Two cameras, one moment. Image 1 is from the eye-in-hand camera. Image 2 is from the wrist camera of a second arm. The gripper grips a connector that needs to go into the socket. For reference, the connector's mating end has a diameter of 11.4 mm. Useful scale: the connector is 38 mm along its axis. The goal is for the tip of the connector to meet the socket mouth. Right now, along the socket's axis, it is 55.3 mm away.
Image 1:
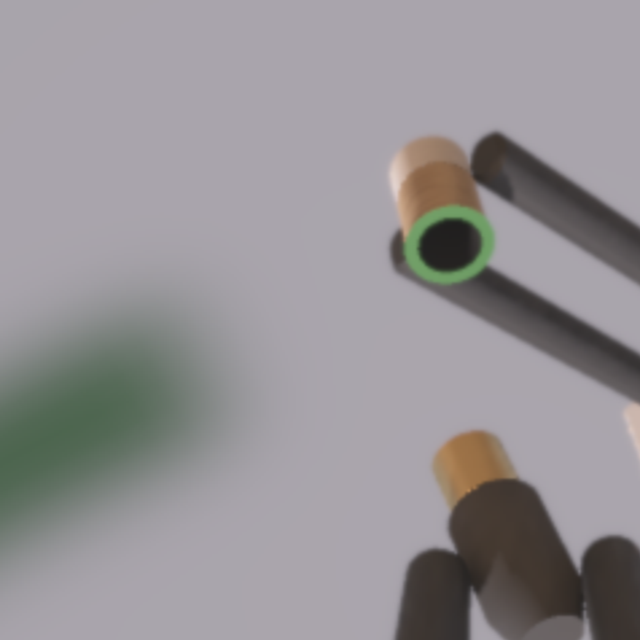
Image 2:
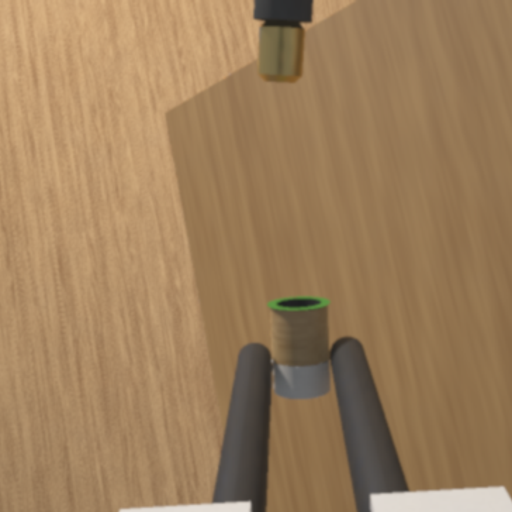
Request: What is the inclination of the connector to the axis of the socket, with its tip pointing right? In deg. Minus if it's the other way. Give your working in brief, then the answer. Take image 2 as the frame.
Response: Tip at x=279, y=82
10 mm back along its center line: x=281, y=38
If it were straight, that would be at x=277, y=39
The difference has a component of 4.2 px right
At about 4.05 px/mm, that's 4.2 / 4.05 = 1.0 mm
Its tail end leans asin(1.0 / 10) = 6° that way, so its tip points left
Final answer: -6

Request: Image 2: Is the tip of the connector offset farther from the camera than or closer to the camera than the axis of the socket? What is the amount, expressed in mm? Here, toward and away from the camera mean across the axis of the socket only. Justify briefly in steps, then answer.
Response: Image 2: tip at x=279, y=82, socket at x=298, y=303
Image 1: tip at x=464, y=451, socket at x=450, y=245
Let g be the gap along the axis, d the offset away from image 2's camera, and s the offset to the right in image 2
s ≈ -2.4 mm
In image 2 it looks 55.5 mm out along the axis: 0.98 g + 0.21 d = 55.5
In image 1 it looks 29.8 mm out along the axis: 0.6 g - 0.64 d - 0.49 s = 29.8
Solving: g = 55.1 mm, d = 7.0 mm
Final answer: 7.0 mm farther

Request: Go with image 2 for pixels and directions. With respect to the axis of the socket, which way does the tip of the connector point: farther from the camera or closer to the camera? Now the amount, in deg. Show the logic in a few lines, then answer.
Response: If it were straight, the connector would be seen about 95° from end-on
It's seen about 89° from end-on
Its tail end leans 95 - 89 = 6° closer to the camera, so its tip points farther from the camera
Final answer: 6° farther
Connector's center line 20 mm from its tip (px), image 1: x=508, y=544
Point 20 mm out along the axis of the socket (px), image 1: x=468, y=314
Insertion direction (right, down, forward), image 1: [-0.18, -0.74, 0.64]
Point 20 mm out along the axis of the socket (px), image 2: x=295, y=226
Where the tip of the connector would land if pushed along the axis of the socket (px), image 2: x=289, y=298
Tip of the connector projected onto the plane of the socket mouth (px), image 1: x=412, y=236
